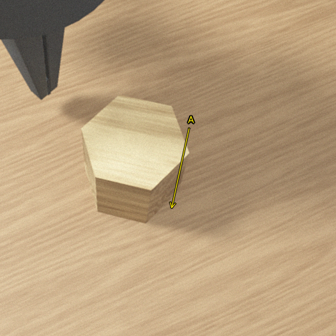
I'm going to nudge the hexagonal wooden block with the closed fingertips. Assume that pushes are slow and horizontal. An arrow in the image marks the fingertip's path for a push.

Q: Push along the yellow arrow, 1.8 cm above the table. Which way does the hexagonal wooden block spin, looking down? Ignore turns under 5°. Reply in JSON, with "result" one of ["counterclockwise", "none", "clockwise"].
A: {"result": "clockwise"}

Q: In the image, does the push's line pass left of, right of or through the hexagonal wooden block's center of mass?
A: Right of it

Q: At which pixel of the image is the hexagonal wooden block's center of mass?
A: (132, 161)

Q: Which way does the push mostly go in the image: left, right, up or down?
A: down
